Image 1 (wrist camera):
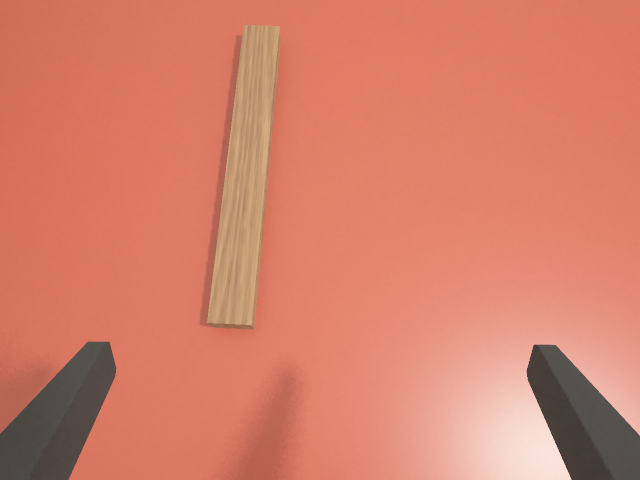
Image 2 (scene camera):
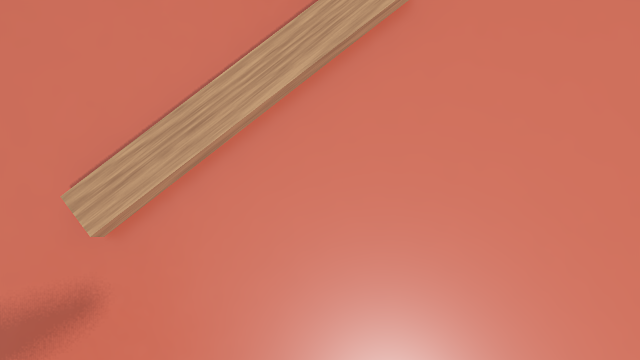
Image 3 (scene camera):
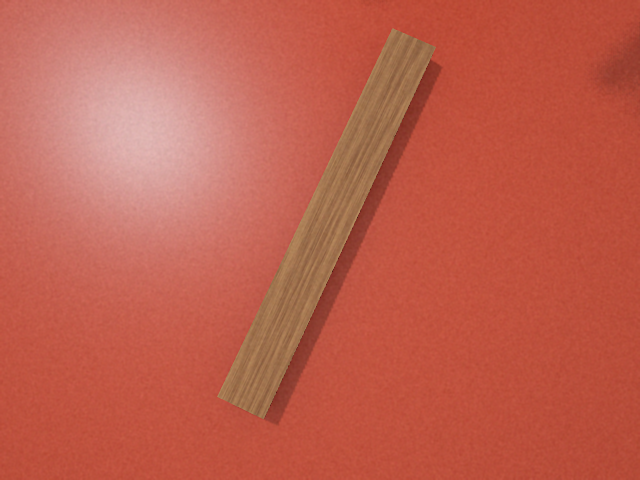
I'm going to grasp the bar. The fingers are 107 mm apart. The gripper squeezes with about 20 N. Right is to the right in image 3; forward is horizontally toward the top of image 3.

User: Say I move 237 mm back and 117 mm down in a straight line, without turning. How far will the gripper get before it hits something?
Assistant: All the way
